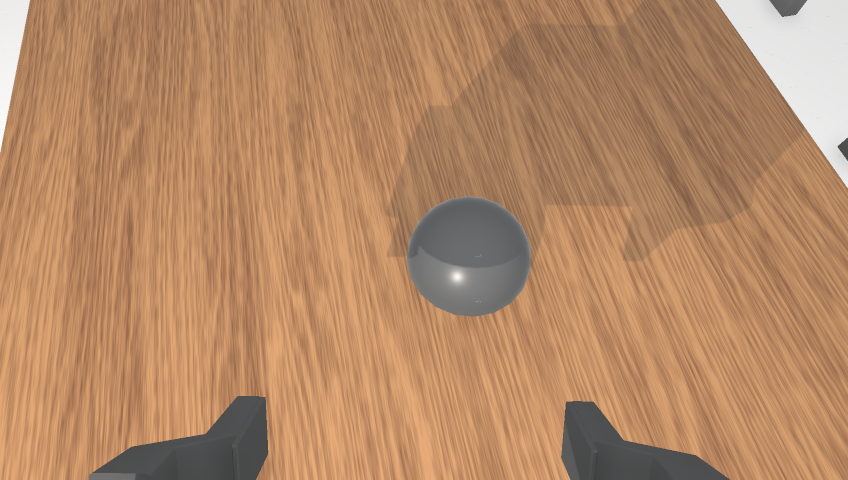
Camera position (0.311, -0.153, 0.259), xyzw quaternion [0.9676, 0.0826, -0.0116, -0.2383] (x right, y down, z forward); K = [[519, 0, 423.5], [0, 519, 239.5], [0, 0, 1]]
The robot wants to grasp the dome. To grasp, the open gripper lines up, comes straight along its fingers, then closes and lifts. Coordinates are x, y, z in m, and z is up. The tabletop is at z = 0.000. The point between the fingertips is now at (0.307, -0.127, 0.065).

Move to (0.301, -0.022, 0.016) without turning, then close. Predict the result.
It's held firmly, and lifts cleanly.

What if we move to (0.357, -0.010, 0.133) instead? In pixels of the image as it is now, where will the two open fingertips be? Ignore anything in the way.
(466, 59) and (778, 66)

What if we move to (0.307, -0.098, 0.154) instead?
(207, 239) and (666, 247)

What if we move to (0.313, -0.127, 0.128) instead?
(224, 391) and (651, 397)
